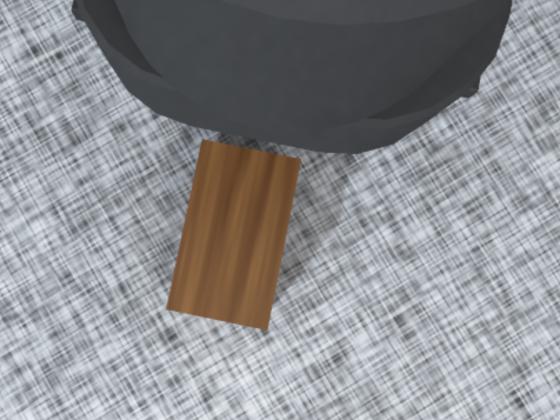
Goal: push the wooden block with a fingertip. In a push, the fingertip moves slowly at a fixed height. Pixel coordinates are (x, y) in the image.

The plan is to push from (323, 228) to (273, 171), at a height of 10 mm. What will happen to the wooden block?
It slides, and turns counterclockwise by about 30° (seen from above).
